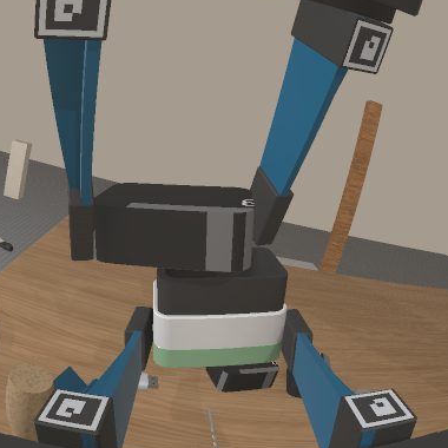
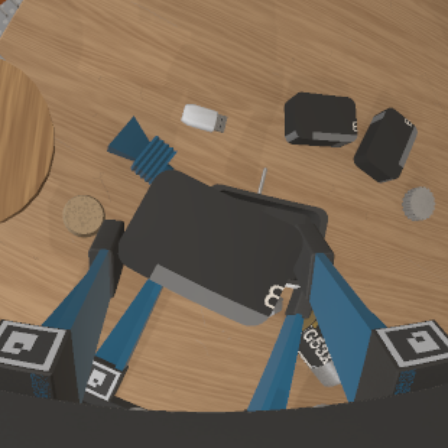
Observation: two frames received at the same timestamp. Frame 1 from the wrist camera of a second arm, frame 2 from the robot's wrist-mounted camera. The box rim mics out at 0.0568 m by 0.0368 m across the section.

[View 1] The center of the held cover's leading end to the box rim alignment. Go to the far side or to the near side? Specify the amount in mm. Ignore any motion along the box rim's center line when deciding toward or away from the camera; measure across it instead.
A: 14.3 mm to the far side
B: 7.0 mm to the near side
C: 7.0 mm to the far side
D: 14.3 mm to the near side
A
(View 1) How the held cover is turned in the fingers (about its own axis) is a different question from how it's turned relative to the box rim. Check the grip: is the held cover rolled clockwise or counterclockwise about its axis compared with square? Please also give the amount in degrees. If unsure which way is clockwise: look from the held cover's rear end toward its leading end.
26 degrees clockwise
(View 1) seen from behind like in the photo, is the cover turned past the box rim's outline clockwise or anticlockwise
clockwise
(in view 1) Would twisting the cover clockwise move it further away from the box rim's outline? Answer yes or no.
Yes
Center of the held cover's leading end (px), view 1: [175, 248]
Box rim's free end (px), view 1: [219, 262]
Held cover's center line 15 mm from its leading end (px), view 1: [175, 213]
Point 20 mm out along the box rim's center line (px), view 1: [222, 220]
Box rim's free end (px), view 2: [261, 236]
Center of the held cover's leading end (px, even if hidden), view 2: [209, 249]
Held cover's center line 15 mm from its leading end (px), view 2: [210, 248]
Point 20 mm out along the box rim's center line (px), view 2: [269, 233]
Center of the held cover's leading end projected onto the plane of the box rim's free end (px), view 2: [208, 249]
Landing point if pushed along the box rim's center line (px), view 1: [174, 273]
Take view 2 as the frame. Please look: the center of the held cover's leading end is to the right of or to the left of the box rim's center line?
Left
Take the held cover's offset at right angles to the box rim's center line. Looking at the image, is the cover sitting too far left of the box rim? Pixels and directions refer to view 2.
Yes
